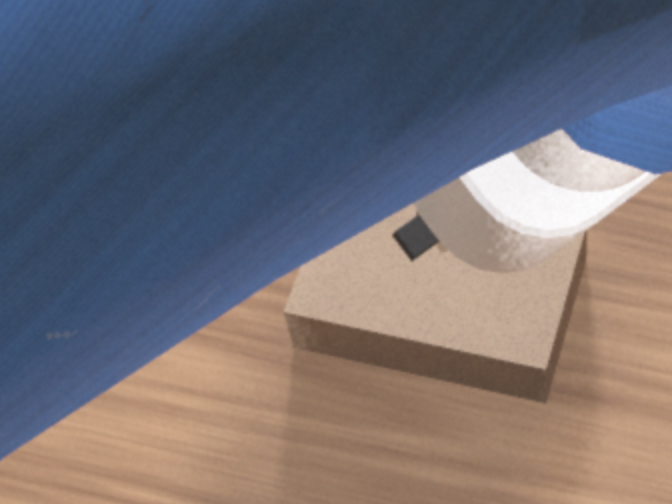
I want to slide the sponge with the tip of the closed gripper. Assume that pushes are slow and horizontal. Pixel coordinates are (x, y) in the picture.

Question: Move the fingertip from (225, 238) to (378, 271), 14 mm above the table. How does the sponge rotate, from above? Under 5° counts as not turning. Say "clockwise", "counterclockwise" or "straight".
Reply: straight
